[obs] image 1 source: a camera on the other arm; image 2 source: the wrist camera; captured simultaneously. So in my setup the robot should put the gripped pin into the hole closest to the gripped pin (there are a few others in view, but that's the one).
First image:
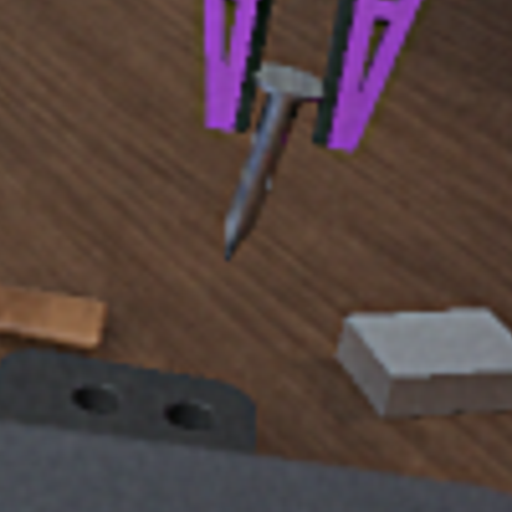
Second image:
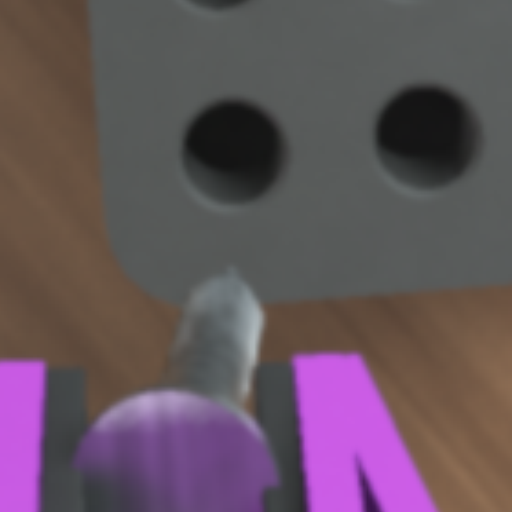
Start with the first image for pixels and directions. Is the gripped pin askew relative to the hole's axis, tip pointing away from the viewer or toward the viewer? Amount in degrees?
toward, 4°
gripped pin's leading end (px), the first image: [226, 259]
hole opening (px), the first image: [190, 414]
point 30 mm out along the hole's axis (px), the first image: [220, 255]
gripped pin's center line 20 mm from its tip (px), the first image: [267, 144]
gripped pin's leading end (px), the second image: [233, 273]
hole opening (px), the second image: [232, 155]
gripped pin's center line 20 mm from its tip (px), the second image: [197, 408]
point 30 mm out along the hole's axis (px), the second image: [249, 275]
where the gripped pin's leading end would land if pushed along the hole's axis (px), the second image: [219, 155]
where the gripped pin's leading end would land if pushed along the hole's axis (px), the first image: [197, 415]
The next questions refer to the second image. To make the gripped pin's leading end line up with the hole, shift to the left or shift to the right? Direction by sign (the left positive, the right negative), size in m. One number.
-0.001
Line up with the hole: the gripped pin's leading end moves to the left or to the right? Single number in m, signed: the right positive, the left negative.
0.001
